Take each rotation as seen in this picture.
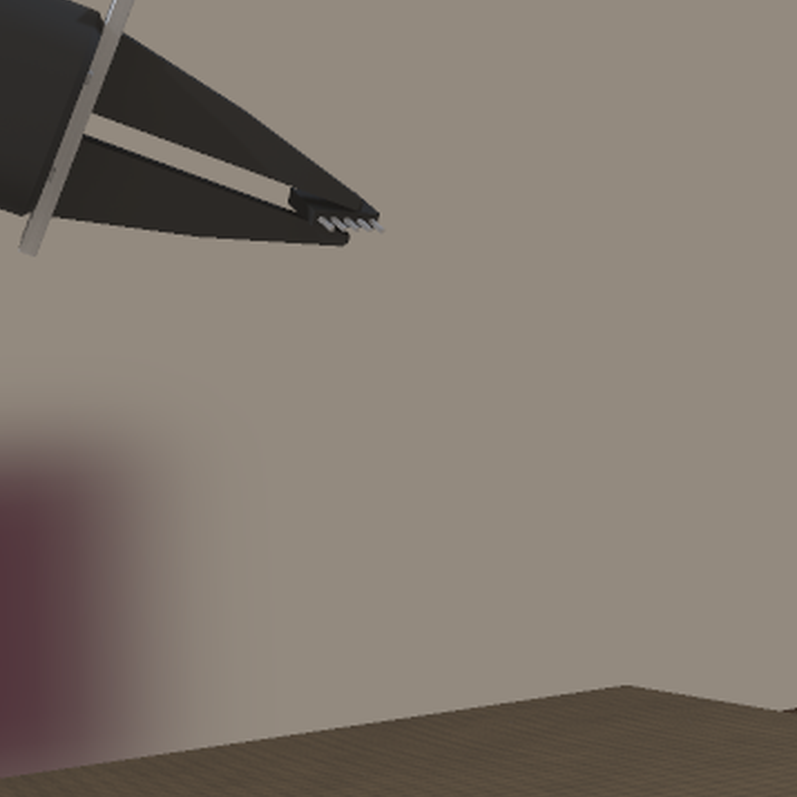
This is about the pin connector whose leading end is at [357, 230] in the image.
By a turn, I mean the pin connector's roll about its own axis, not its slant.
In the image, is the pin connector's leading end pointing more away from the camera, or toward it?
Toward

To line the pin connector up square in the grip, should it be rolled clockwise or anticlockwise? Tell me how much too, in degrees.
Clockwise, 13 degrees

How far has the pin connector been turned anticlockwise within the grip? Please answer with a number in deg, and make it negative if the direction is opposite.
13
